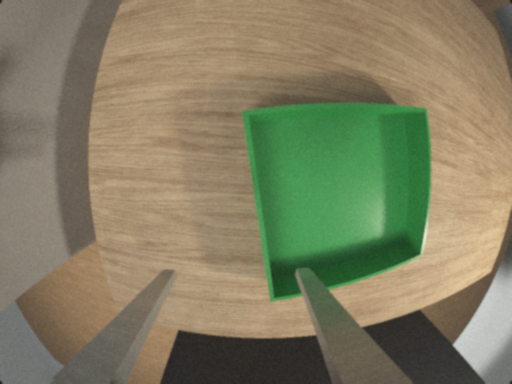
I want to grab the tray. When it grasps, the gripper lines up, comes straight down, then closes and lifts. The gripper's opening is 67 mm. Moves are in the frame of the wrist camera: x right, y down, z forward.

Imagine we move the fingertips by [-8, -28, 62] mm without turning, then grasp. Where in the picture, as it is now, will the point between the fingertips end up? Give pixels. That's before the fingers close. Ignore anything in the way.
[232, 212]

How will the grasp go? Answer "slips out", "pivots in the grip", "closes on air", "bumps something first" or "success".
success

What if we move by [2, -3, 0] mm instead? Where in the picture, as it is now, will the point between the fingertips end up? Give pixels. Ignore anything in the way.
[237, 270]

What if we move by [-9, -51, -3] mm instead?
[215, 179]

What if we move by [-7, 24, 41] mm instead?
[232, 281]

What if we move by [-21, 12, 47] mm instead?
[214, 263]
